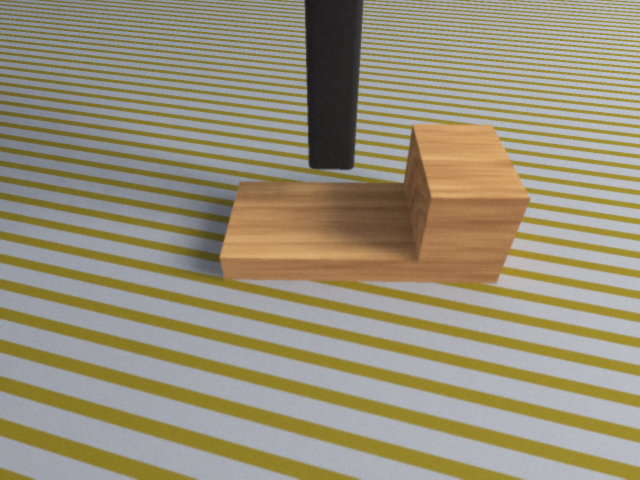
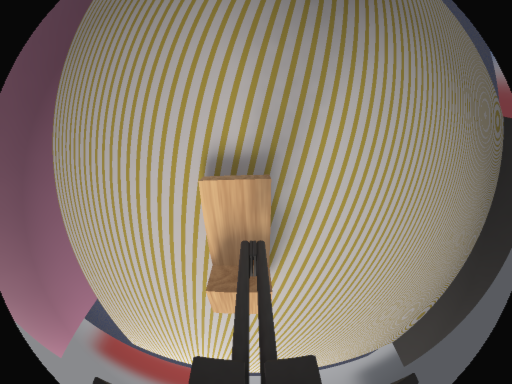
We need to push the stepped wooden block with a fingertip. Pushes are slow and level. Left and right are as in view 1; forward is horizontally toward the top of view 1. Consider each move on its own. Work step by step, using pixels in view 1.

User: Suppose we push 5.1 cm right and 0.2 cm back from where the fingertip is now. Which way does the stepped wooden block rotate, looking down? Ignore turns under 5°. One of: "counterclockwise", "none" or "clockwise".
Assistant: Center of mass: (397, 212)
Path: (331, 158) to (458, 161)
Looking along the push, its line passes 1.1 cm left of the center of mass.
Pushing on the left turns it clockwise.
Answer: clockwise

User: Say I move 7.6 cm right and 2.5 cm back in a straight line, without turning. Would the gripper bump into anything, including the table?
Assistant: Path of the gripper's tip: (331, 158) to (542, 195)
Height above the table: 3.4 cm to 3.4 cm
After 2.5 cm, a finger hits the stepped wooden block at (417, 144).
Answer: Yes
